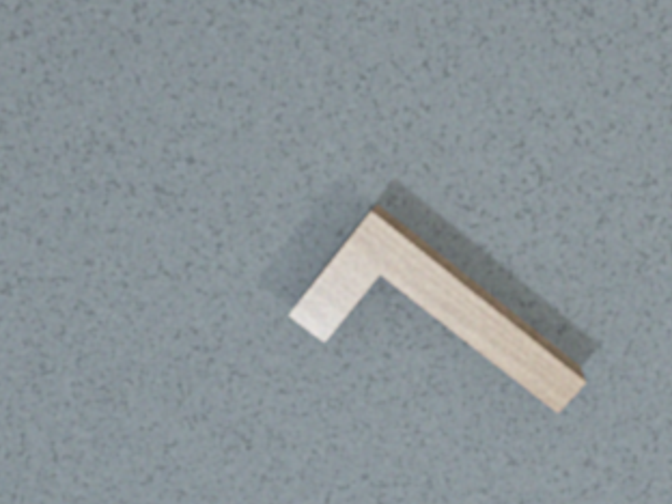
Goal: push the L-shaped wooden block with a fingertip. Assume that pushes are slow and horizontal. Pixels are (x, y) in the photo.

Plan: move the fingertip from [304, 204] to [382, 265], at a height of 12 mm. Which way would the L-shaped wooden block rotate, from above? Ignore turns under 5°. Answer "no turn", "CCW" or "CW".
no turn
